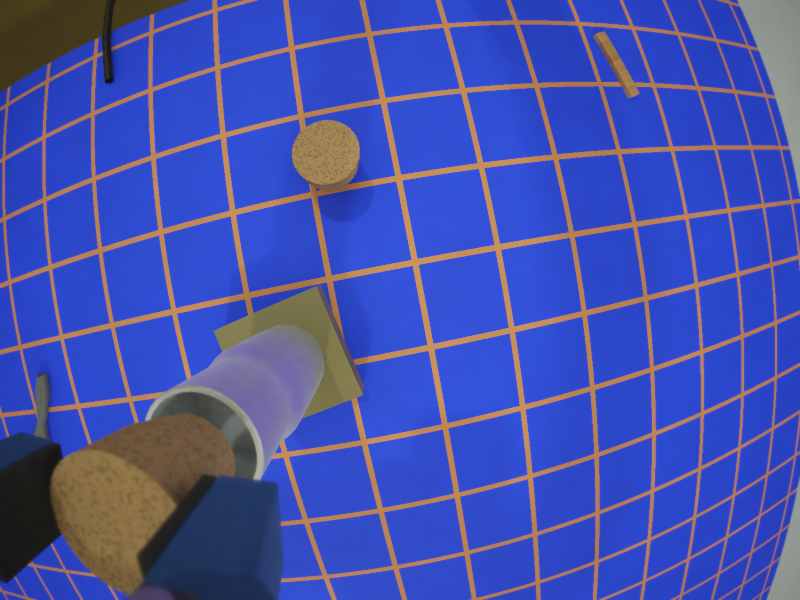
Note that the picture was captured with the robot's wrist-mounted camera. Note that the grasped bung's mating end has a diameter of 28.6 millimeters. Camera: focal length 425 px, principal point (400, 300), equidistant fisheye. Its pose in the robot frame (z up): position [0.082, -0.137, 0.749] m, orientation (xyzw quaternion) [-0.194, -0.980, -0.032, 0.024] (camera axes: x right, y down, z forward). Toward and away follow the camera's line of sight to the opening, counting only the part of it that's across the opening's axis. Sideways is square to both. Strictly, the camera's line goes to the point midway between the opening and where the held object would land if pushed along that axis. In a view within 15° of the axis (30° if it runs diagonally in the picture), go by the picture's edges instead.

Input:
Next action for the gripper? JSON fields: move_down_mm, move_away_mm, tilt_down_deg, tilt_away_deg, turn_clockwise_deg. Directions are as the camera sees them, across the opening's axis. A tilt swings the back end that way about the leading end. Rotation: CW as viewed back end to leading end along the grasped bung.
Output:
{"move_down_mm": 0.1, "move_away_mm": -0.1, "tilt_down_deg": 0, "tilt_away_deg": 0, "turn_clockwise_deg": 0}

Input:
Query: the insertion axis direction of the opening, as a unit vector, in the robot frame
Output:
[0.00, 0.00, -1.00]

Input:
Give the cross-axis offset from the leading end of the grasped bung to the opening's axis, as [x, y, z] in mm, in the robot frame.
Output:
[-0.1, 0.1, 0.0]

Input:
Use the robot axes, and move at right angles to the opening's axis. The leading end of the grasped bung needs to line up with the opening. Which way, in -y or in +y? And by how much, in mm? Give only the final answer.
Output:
+y, 0.1 mm
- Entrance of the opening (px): (199, 450)
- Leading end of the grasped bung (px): (192, 457)
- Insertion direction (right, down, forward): [-0.06, -0.05, 1.00]
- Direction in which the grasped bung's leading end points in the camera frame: [-0.06, -0.05, 1.00]
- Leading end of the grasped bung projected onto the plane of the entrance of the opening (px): (199, 450)
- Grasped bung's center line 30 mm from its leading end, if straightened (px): (129, 521)
